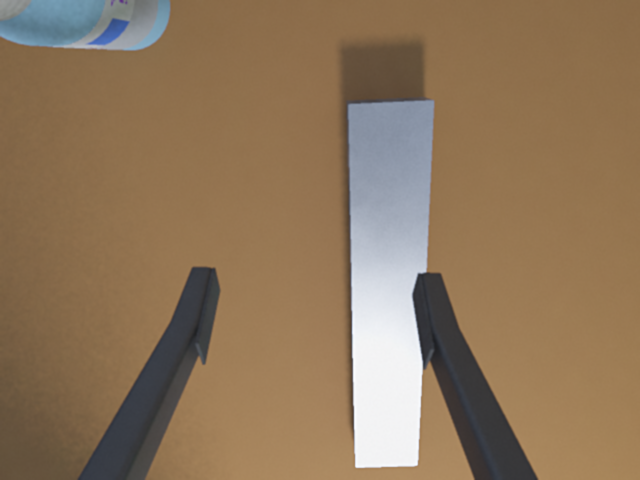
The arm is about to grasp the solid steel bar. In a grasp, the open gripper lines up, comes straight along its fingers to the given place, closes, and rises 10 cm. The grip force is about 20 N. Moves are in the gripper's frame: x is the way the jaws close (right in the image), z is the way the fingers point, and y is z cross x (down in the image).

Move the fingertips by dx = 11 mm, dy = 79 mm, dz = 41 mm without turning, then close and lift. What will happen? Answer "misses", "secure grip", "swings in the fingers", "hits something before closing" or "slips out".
hits something before closing

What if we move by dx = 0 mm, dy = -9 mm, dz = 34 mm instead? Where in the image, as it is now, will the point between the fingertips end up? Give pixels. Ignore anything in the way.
[318, 190]

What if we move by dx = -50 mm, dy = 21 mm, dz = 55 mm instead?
[205, 208]

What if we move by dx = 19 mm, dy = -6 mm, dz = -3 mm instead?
[377, 279]

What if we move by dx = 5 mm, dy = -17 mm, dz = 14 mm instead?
[334, 212]

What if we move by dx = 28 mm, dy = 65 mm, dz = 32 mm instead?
[374, 313]

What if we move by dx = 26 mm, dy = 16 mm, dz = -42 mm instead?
[402, 433]

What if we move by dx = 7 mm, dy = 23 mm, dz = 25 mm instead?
[334, 267]

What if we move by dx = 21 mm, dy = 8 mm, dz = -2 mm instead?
[378, 302]
